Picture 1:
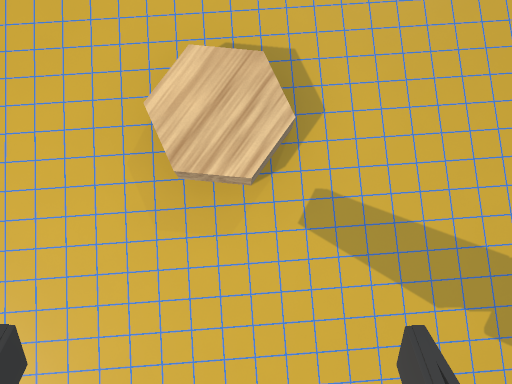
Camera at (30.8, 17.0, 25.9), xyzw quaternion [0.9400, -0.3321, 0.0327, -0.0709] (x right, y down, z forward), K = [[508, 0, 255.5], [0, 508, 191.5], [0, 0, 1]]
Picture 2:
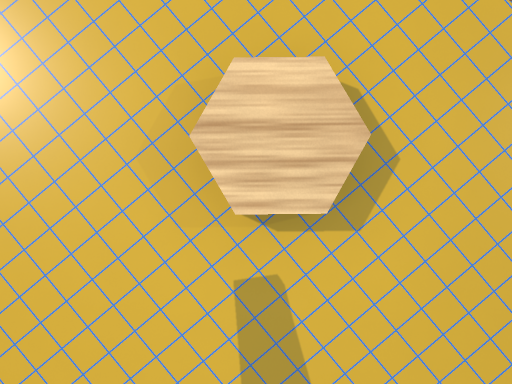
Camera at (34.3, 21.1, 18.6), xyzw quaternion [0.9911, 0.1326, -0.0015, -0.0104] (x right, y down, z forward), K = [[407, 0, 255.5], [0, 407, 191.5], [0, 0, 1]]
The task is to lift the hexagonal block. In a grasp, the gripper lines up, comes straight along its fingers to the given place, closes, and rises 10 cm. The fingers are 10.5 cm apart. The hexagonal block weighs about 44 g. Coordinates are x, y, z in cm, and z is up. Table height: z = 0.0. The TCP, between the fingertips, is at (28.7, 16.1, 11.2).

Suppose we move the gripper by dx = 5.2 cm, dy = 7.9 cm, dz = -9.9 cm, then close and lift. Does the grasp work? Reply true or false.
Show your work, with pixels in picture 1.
Open fingertips: (104, 120) and (314, 122)
Their height above the table: 1.3 cm
Way in: clear.
The fingers overlap it by 1.6 cm from their tips.
Width at the pads: 7.2 cm
Once gripped, the pads press on it about 10° from head-on.
Weight: about 44 g
Center of mass: (220, 116)
The pads can hold that.
Answer: true
